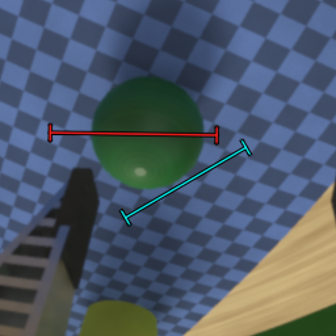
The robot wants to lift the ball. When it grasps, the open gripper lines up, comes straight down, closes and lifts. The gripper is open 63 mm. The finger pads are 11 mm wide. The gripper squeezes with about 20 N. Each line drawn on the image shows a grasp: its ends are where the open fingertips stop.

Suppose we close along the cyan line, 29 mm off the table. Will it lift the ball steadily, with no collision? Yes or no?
No
